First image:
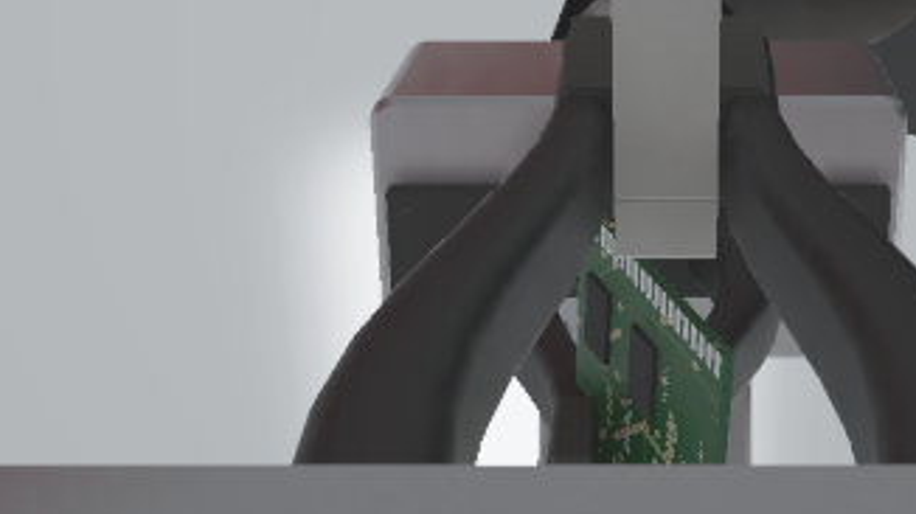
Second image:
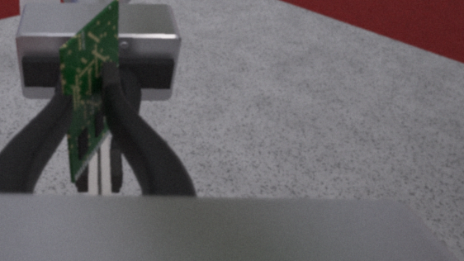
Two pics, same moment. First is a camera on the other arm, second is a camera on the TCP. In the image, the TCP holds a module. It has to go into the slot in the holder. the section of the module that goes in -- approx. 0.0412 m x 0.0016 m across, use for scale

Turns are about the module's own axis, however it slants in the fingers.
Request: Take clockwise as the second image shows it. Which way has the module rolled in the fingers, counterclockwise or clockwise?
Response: Clockwise

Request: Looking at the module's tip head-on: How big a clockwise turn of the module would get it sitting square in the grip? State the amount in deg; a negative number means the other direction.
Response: 29

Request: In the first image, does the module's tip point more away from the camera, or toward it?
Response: Toward

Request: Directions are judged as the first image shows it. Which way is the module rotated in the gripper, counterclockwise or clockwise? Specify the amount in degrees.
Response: Counterclockwise, 29°

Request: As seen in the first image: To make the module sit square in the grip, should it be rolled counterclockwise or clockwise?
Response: Clockwise
